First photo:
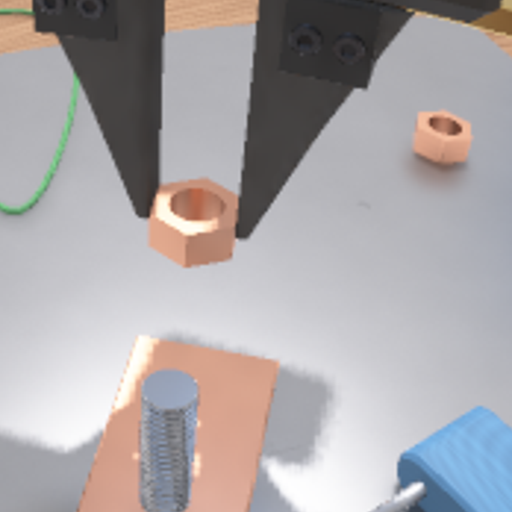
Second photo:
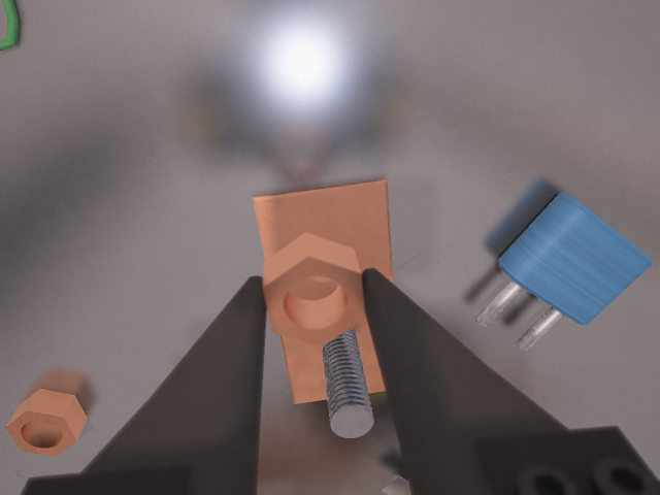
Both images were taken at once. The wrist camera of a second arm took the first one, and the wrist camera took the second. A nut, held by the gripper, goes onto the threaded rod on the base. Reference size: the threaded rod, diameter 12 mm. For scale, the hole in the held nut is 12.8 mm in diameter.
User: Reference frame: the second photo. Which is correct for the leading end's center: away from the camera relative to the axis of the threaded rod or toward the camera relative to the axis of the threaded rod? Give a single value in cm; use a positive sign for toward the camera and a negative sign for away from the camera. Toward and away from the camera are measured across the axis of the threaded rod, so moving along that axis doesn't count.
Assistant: 4.73
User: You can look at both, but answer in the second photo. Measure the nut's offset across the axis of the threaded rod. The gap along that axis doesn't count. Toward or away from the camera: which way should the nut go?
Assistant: Away from the camera
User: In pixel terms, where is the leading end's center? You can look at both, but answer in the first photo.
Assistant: (194, 239)
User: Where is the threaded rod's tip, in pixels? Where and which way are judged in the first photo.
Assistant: (170, 388)
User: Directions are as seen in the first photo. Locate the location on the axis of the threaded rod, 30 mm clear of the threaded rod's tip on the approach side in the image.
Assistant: (175, 273)
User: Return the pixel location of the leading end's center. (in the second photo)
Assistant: (312, 276)
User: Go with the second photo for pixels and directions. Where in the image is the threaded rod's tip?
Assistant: (352, 423)
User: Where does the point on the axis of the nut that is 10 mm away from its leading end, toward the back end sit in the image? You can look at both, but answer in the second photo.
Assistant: (315, 303)
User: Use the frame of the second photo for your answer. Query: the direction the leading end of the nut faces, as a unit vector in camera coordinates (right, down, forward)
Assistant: [-0.10, -0.48, 0.87]
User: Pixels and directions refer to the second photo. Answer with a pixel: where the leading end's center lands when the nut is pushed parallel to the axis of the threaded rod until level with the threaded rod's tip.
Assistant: (312, 273)
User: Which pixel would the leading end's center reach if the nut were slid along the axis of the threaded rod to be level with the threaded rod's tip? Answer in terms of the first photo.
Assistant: (194, 242)
